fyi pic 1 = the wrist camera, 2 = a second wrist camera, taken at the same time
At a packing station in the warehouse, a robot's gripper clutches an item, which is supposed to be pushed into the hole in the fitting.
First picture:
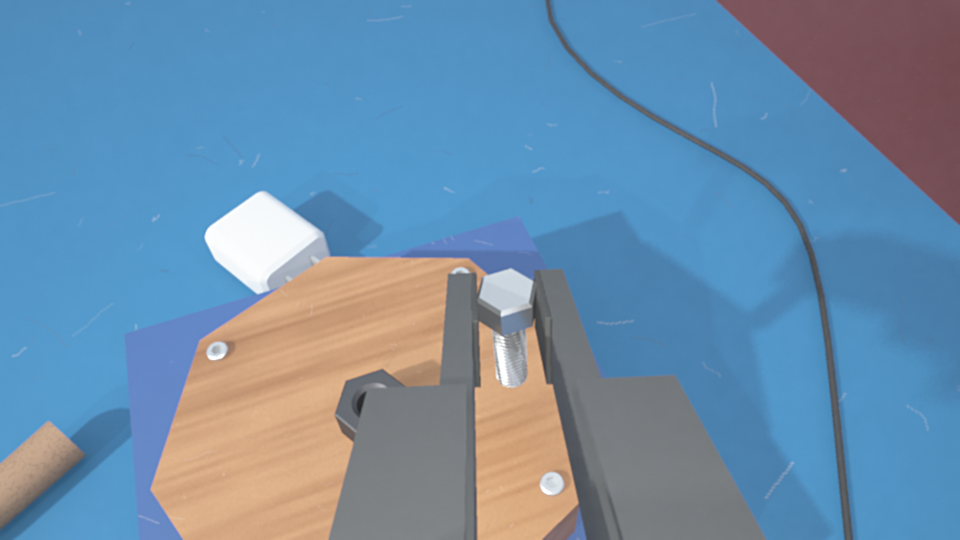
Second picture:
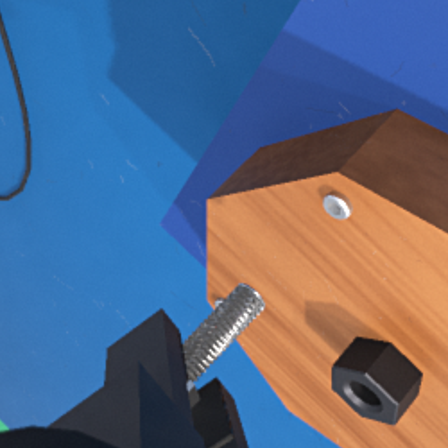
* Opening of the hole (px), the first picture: (372, 401)
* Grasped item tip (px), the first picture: (512, 375)
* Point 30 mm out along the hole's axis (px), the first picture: (351, 336)
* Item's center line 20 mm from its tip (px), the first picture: (508, 325)
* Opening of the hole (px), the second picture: (362, 396)
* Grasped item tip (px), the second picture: (252, 295)
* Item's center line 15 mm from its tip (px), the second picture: (206, 343)
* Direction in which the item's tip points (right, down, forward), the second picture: [0.68, -0.70, 0.24]
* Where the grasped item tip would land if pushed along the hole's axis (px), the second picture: (266, 279)
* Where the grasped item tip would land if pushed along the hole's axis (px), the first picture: (512, 385)
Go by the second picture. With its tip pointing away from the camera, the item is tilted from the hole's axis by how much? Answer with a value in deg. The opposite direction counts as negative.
-5
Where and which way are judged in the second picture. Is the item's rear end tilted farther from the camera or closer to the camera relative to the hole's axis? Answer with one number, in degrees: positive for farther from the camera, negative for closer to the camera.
5
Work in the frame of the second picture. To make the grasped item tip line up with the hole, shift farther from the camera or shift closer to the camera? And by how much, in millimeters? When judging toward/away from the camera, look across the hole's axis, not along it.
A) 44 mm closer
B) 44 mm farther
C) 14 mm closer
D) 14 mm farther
D
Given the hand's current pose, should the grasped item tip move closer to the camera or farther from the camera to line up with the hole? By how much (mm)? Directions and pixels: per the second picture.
14 mm farther
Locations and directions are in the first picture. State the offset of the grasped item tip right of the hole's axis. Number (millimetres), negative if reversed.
36
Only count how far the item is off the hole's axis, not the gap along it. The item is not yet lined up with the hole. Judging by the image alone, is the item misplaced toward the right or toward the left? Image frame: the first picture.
Toward the right
